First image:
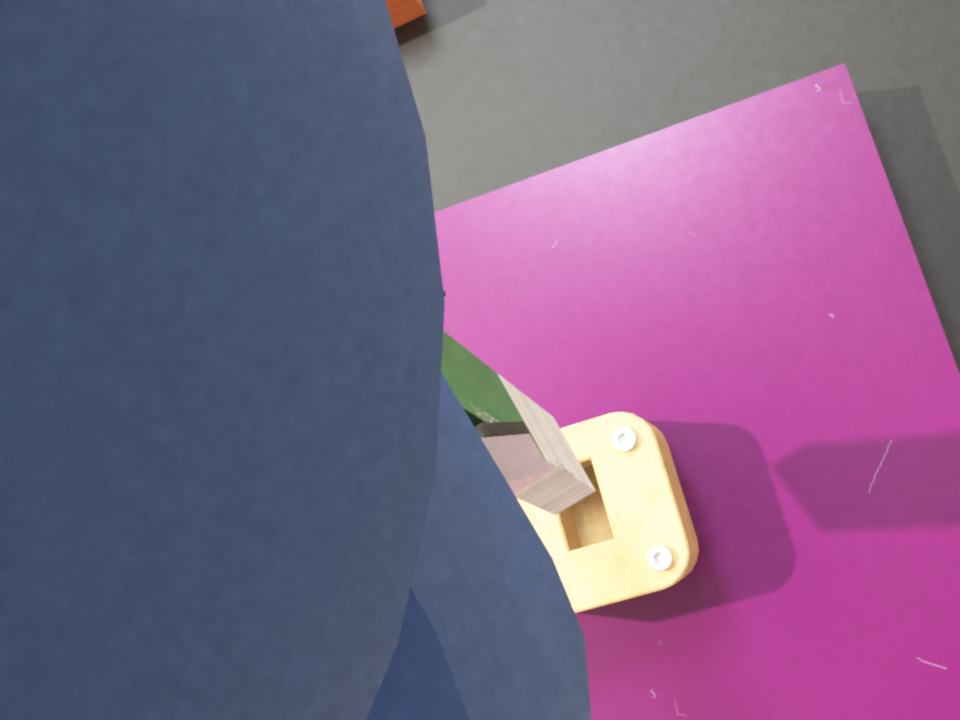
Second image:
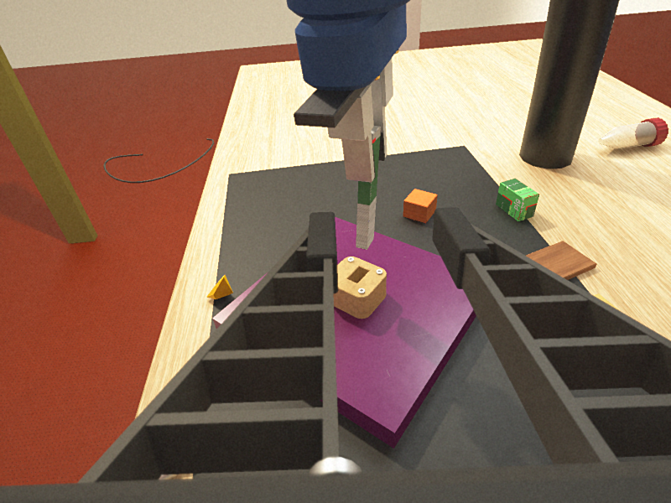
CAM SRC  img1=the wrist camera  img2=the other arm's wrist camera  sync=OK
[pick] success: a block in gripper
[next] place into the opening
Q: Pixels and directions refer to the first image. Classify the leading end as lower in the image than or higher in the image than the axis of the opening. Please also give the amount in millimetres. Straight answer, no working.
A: 6 mm higher

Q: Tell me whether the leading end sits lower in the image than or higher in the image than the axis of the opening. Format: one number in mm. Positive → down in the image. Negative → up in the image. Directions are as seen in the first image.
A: -6

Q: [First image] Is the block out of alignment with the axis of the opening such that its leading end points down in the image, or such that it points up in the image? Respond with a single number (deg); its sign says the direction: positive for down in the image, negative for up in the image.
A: 7

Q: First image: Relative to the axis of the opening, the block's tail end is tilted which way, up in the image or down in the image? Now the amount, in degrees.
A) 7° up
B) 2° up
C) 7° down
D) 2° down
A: A

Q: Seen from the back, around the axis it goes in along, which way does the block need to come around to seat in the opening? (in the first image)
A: Clockwise

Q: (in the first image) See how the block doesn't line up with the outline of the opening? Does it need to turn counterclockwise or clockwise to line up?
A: clockwise

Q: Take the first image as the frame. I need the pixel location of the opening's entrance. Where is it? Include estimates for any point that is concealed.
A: (580, 505)

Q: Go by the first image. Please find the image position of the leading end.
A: (555, 466)

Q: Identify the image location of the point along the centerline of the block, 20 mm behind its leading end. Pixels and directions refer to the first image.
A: (522, 445)

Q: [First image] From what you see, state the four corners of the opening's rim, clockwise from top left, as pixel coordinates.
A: (546, 472), (590, 459), (614, 538), (569, 551)

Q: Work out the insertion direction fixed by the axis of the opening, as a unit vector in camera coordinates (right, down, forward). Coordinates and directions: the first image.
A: [0.27, 0.13, 0.95]

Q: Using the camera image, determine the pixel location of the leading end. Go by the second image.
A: (364, 243)

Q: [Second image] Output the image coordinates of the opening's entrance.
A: (358, 274)

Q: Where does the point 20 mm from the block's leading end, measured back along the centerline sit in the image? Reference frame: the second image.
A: (366, 217)

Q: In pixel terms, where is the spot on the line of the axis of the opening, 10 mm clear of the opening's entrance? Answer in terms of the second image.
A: (357, 263)

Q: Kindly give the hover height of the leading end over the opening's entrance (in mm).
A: 25

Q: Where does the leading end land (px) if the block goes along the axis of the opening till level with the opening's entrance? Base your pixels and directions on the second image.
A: (365, 270)

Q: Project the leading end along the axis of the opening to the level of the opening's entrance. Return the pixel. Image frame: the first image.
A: (582, 471)

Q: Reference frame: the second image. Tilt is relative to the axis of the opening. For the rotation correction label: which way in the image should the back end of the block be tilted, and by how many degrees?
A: Left, 4°

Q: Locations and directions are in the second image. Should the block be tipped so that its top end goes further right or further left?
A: left
